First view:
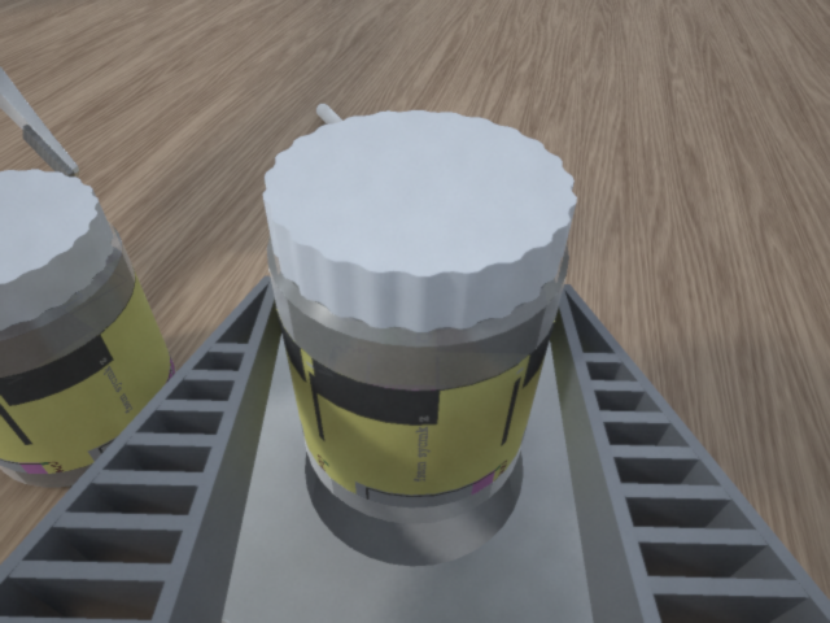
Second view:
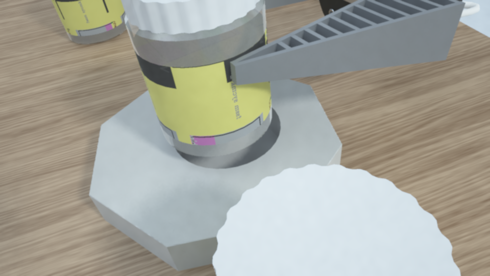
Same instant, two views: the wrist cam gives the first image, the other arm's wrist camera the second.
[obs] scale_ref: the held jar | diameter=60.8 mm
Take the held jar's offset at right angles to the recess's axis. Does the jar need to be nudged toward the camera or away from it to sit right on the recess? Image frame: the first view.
Toward it

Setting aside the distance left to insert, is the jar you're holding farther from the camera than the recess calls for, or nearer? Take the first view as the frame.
Farther

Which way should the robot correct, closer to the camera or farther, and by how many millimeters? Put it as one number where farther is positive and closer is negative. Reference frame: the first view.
-4.5 mm
